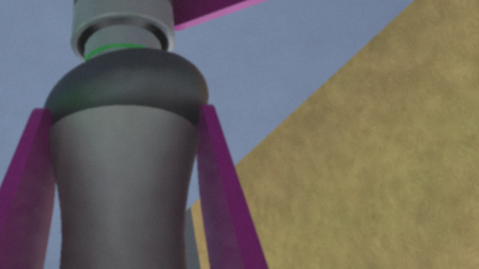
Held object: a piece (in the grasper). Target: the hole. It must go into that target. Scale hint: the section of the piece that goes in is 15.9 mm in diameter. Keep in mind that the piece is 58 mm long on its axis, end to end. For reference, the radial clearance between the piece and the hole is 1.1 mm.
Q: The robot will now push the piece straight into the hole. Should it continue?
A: Yes. It's lined up and straight, so guide it straight in.
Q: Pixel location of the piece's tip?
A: [122, 46]
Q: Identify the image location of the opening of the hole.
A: [122, 46]
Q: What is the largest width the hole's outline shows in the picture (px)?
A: 86 px
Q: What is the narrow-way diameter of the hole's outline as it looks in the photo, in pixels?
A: 50 px
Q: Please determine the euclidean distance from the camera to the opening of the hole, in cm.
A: 10.8 cm
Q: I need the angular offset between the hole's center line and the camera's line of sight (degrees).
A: 55 degrees
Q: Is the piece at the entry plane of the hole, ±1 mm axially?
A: Yes
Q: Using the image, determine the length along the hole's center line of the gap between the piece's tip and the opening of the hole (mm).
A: 0.2 mm
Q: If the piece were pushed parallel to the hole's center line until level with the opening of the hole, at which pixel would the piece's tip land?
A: [122, 46]
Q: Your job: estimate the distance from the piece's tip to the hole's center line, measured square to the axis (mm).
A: 0.0 mm
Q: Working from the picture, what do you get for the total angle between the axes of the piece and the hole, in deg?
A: 0 degrees
